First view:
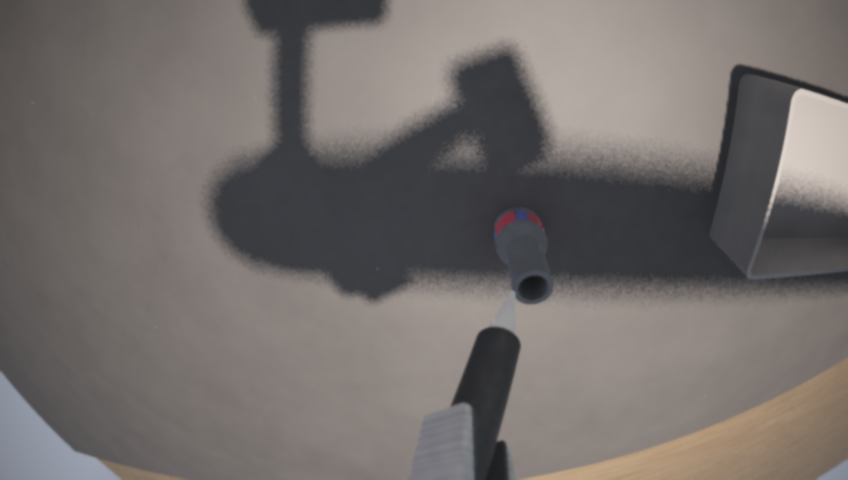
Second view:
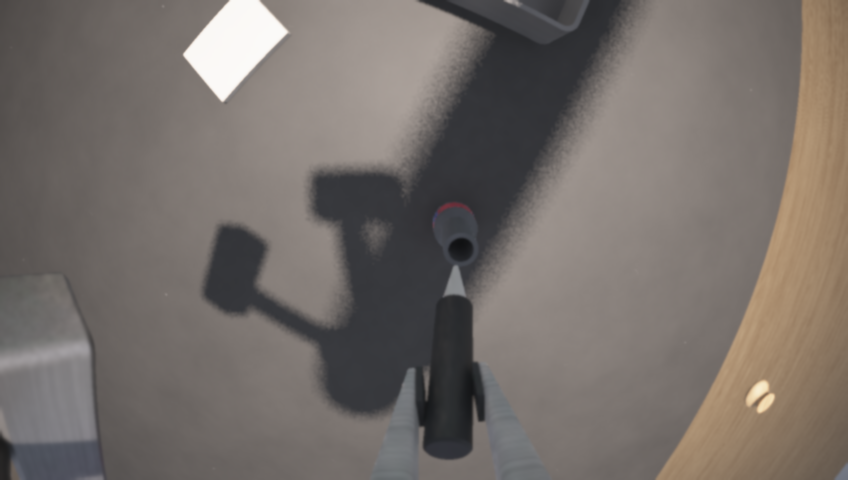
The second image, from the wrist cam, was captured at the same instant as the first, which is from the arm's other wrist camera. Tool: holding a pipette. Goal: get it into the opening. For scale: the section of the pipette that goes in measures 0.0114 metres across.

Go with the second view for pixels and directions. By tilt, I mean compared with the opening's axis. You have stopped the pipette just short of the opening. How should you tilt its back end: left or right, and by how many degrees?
Right, 8.3°

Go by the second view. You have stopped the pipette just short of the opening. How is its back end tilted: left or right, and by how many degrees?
Left, 8.3°

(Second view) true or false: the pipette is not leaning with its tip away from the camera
true

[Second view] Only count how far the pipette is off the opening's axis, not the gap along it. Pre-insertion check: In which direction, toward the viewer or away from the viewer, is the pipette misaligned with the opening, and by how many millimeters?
Away from the viewer, 7 mm

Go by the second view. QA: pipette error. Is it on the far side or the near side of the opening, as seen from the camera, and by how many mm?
Far side, 7 mm

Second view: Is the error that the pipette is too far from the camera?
Yes

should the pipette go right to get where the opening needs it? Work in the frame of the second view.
yes

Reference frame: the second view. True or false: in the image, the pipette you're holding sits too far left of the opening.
True

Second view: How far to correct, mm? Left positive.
-4 mm
